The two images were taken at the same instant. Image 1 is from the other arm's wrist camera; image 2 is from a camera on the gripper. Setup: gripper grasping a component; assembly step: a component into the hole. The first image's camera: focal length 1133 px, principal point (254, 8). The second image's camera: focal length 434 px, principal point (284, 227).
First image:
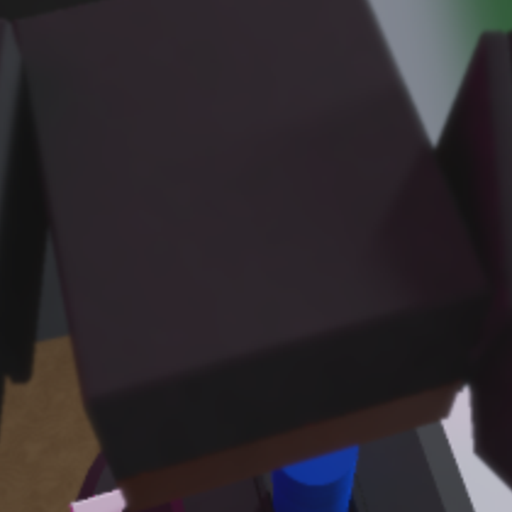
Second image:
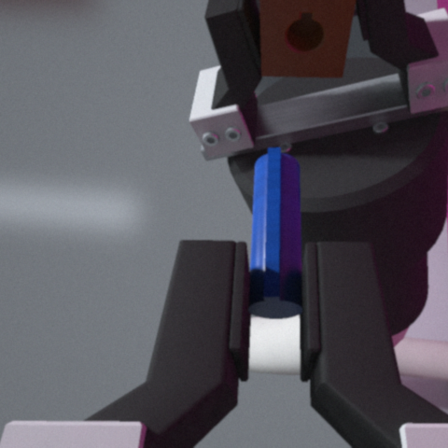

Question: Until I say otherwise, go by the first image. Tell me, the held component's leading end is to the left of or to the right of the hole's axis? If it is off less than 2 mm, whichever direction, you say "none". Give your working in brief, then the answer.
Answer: Tip at (315, 439), hole at (242, 293)
Gap along the axis ≈ 45.5 mm
Pushed straight in, it lands at (327, 272)
Its miss has a component of 84.6 px to the right
Scale that way ≈ 12.32 px/mm
Offset = 84.6 / 12.32 = 6.9 mm
Answer: right
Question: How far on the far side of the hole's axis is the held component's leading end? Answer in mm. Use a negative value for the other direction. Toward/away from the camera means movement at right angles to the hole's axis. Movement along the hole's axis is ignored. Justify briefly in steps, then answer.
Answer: Tip at (315, 439), hole at (242, 293)
Gap along the axis ≈ 45.5 mm
Pushed straight in, it lands at (327, 272)
Its miss has a component of 22.1 px further from the camera
Scale that way ≈ 11.62 px/mm
Offset = 22.1 / 11.62 = 1.9 mm
Answer: 1.9
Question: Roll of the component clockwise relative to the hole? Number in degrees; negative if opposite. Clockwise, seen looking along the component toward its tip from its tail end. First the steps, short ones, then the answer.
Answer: Across its tip, its midline runs from (272, 446) to (357, 432)
Matched to the hole, that would run from (273, 451) to (356, 427)
So it's rolled about 7° anticlockwise
Answer: -7
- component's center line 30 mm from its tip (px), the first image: (310, 506)
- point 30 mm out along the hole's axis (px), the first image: (251, 411)
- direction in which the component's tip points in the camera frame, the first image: [-0.02, -0.60, -0.80]
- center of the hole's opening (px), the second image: (305, 36)
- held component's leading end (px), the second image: (277, 167)
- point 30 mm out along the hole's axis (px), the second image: (307, 116)
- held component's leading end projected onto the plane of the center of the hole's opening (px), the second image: (279, 36)
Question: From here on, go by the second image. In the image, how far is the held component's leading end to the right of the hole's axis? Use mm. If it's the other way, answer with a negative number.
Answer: -7.1
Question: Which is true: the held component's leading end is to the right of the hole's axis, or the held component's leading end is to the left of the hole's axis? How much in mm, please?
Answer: left, 7.1 mm
